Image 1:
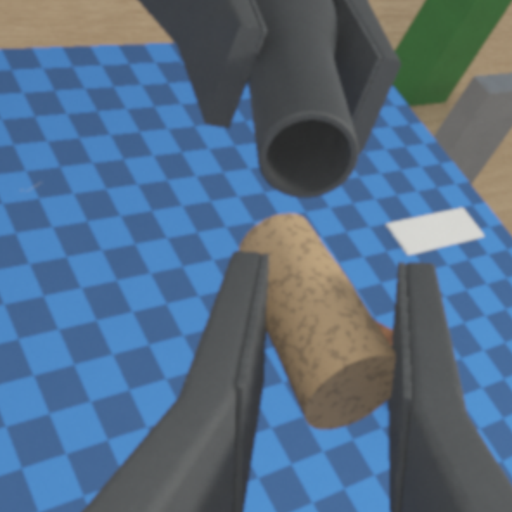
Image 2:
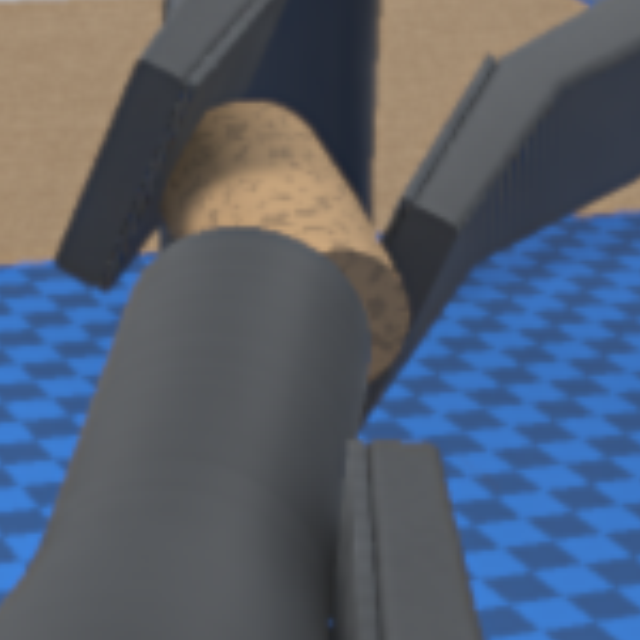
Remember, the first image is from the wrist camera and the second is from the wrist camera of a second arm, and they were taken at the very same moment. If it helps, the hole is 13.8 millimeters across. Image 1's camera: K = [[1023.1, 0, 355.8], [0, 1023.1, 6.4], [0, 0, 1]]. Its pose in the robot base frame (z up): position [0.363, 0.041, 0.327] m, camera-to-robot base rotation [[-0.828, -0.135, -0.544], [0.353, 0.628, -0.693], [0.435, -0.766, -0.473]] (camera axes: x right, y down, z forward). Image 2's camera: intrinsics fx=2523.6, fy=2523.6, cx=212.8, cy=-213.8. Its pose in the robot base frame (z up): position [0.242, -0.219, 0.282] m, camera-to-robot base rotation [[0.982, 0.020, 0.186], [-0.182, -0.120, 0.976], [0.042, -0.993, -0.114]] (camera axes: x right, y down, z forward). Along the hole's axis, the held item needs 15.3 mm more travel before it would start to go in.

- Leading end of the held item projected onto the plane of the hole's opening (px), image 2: [312, 435]
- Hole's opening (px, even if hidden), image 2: [247, 336]
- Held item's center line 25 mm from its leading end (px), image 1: [347, 378]
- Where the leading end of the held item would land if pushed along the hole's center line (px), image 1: [266, 183]

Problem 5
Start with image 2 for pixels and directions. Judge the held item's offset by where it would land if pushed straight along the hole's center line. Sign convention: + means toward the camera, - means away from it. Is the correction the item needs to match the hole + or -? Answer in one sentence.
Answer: The correction is +.
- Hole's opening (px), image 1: [308, 156]
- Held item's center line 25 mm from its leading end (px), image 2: [249, 194]
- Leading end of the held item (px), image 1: [274, 241]
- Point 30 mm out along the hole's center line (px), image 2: [296, 144]

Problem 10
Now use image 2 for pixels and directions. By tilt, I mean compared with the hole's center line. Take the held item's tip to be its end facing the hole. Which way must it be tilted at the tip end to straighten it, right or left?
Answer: left

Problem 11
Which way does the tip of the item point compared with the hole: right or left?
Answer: Right
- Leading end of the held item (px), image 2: [333, 323]

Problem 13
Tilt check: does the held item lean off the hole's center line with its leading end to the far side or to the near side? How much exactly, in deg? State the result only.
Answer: Near side, 8.0°

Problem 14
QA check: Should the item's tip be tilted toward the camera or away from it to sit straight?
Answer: The tip should be tilted 8.0° away from the camera.
